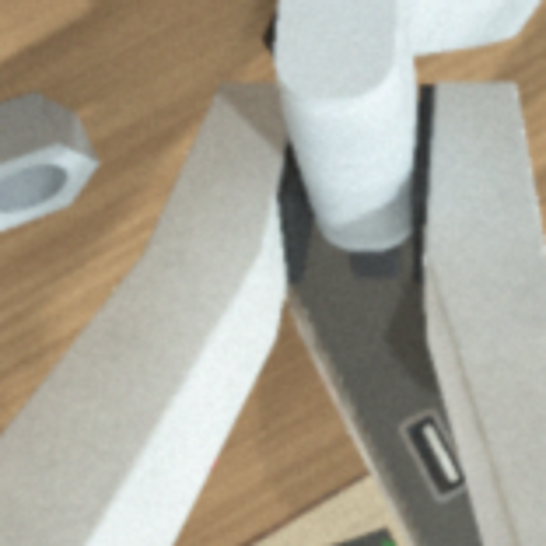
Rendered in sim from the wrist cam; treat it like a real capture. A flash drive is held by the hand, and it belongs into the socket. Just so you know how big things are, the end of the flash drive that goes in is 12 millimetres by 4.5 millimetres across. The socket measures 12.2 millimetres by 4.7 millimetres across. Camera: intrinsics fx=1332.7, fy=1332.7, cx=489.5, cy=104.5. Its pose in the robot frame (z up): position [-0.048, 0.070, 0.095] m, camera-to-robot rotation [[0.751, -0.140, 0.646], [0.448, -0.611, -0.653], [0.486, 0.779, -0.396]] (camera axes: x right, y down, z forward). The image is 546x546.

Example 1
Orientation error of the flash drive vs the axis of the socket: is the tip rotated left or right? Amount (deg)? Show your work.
Tip at [379, 222]
30 mm back along its center line: [351, 82]
If it were straight, that would be at [351, 82]
The difference has a component of 0.0 px right
At about 12.46 px/mm, that's 0.0 / 12.46 = 0.0 mm
Its rear end leans asin(0.0 / 30) = 0° that way
Answer: 0 degrees
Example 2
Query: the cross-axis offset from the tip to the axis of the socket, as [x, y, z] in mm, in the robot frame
[0.3, 0.2, 4.8]
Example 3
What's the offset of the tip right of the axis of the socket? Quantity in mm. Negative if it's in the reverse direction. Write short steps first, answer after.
Tip at [379, 222], socket at [435, 454]
Gap along the axis ≈ 87.5 mm
Pushed straight in, it lands at [420, 429]
Its miss has a component of 16.3 px left
Scale that way ≈ 6.32 px/mm
Offset = 16.3 / 6.32 = 2.6 mm
Answer: -2.6
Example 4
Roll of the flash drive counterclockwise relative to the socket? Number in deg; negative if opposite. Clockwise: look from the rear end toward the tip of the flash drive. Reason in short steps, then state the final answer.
Across its tip, its midline runs from [356, 222] to [401, 222]
Matched to the socket, that would run from [359, 232] to [399, 212]
So it's rolled about 29° clockwise
Answer: -29
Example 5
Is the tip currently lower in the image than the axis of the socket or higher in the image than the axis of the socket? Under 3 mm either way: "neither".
Higher
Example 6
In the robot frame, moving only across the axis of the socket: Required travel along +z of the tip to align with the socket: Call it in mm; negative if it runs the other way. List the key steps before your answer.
Move right ≈ 2.6 mm, along [0.75, 0.45, 0.49]
Move down in the image ≈ 4.0 mm, along [-0.42, -0.25, 0.87]
z: 2.6 × 0.49 + 4.0 × 0.87 = 4.8 mm
Answer: 4.8
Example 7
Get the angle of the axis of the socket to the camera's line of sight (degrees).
12
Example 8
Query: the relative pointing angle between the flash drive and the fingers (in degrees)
62
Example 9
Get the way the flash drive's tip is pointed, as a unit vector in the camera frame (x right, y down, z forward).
[0.00, 0.45, 0.89]
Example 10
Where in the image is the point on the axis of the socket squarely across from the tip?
[403, 260]
